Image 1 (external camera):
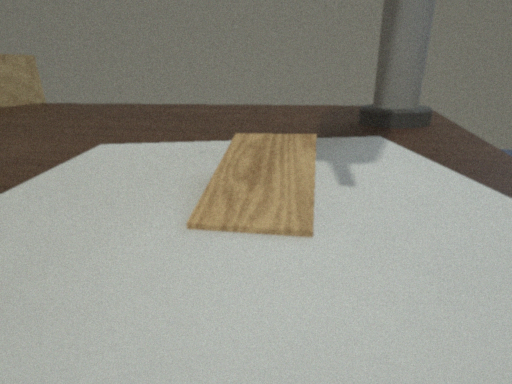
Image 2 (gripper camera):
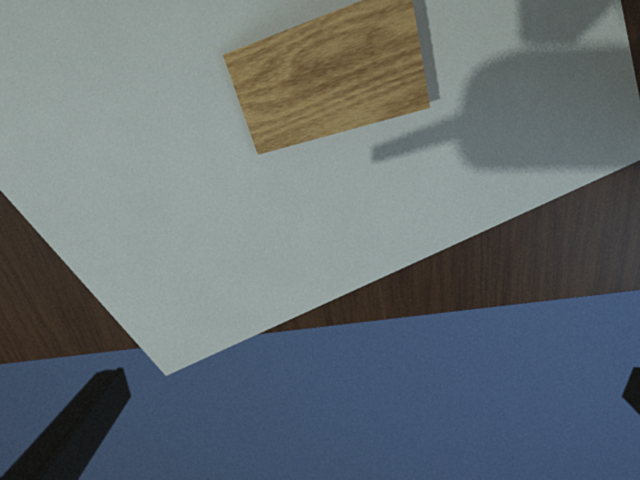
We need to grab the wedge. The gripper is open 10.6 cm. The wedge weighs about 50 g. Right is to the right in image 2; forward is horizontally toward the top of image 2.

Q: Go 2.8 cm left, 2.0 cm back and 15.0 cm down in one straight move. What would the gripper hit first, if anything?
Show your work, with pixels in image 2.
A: Path of the gripper's tip: [374, 381] to [297, 227]
Height above the table: 16.5 cm to 1.5 cm
Nothing is in the way.
Answer: Nothing
